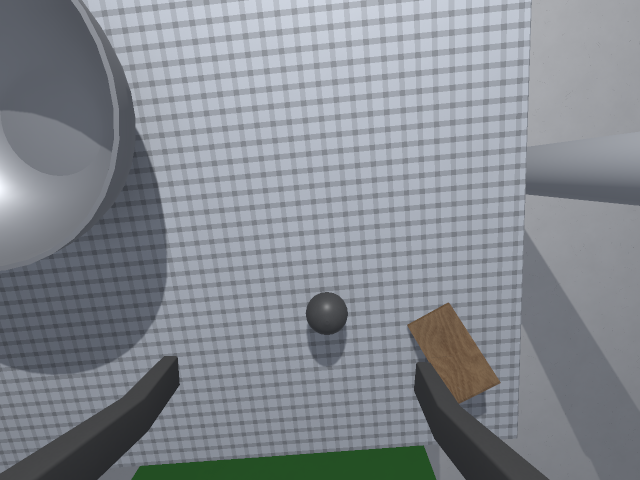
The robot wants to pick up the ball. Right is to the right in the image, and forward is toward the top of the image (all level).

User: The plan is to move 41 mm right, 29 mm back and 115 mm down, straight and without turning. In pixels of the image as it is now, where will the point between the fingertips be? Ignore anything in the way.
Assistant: (358, 320)

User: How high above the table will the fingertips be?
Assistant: 17 mm

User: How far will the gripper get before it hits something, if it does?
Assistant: All the way

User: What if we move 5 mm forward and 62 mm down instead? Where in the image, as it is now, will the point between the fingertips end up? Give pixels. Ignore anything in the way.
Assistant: (304, 307)

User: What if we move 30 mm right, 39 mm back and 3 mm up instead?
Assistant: (361, 453)

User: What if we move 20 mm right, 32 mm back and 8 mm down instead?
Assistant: (339, 422)

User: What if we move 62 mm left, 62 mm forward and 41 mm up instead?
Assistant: (68, 266)
